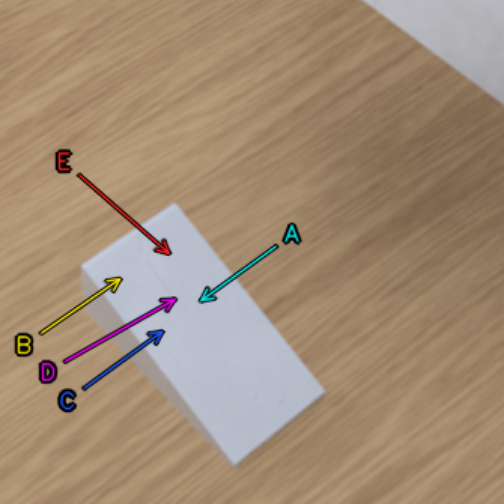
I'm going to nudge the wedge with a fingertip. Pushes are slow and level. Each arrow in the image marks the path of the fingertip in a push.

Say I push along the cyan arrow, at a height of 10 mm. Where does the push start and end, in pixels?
From (276, 246) to (201, 300)

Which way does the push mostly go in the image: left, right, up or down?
left

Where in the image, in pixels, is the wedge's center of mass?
(181, 316)

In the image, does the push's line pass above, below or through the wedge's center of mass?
Through it

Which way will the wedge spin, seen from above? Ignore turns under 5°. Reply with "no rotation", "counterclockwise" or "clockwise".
no rotation
